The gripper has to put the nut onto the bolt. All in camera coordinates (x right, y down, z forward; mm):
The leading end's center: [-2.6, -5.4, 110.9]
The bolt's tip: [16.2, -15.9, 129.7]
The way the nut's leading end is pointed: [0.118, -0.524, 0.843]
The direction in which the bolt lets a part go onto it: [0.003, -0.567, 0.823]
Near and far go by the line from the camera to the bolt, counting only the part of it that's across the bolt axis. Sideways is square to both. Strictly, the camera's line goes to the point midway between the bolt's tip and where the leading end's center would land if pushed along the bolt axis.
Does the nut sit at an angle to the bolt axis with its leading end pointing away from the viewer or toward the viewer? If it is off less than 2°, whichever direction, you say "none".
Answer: away

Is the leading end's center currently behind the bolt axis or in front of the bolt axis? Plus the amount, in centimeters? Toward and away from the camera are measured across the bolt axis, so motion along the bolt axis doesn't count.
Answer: in front, 0.40 cm

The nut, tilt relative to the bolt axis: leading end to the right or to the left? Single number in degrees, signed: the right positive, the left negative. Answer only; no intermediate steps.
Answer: 6

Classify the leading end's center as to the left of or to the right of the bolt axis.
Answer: left
